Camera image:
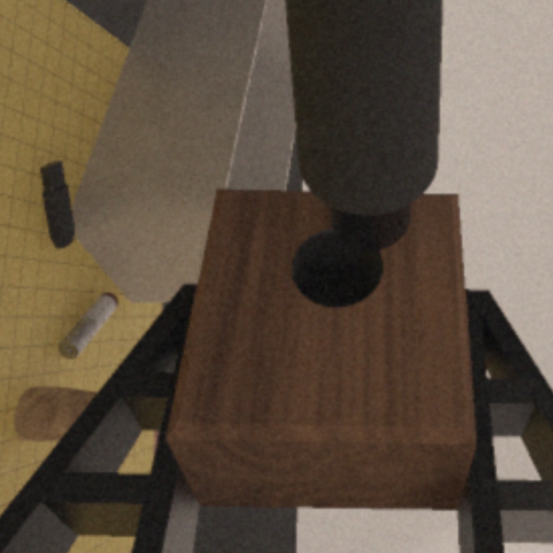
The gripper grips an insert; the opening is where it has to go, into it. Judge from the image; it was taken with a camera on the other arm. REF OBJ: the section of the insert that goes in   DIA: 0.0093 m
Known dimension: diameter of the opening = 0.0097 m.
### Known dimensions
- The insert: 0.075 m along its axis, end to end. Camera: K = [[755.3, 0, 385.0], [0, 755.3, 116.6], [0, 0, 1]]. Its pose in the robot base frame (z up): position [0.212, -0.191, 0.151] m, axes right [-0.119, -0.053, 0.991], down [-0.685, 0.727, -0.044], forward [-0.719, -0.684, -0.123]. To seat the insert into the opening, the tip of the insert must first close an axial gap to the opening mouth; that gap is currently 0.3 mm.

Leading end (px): (370,218)
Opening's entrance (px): (337,266)
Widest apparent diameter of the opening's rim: 88 px
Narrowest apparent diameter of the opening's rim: 75 px
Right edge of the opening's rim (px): (381,265)
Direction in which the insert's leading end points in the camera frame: [0.00, 0.66, 0.75]
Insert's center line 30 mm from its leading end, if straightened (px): (373,16)
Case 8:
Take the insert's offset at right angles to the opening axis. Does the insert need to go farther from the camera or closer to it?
Closer to the camera, by 6.2 mm.
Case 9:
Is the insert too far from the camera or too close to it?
Too far from the camera, by 6.2 mm.
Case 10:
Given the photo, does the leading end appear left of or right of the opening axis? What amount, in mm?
Right, 3.8 mm
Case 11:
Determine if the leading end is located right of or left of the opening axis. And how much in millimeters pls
Right, 3.8 mm
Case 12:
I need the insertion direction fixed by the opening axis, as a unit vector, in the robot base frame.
[-0.99, 0.00, -0.14]
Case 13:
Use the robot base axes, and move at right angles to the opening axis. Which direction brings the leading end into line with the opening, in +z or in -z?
-z
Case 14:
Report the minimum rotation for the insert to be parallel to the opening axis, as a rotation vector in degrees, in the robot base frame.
[0, -1, -2]
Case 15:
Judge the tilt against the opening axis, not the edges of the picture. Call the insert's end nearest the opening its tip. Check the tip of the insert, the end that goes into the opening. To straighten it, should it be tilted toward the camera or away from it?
Toward the camera
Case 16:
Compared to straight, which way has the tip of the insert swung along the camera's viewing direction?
Away from the camera
